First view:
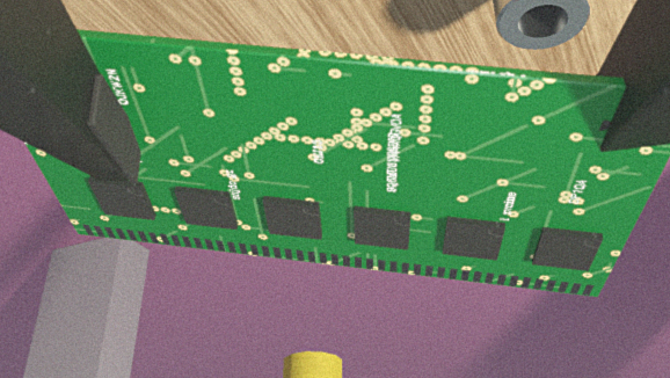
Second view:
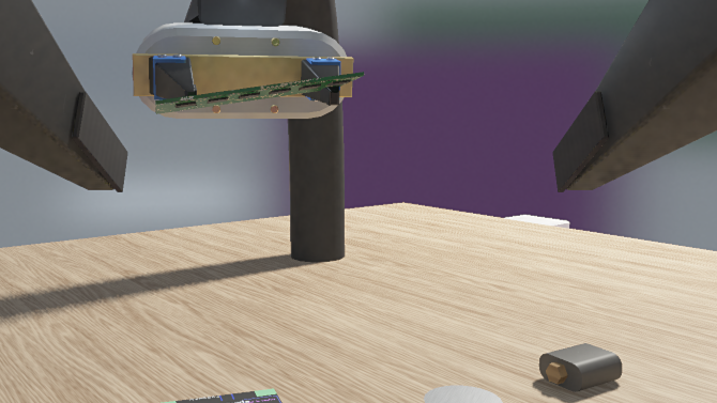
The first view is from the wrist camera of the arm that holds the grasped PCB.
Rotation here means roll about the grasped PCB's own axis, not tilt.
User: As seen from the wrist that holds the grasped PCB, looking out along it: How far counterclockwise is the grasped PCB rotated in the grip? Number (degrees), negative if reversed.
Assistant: -8
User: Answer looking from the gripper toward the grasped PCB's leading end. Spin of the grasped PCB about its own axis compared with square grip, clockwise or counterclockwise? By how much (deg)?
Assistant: clockwise, 8°
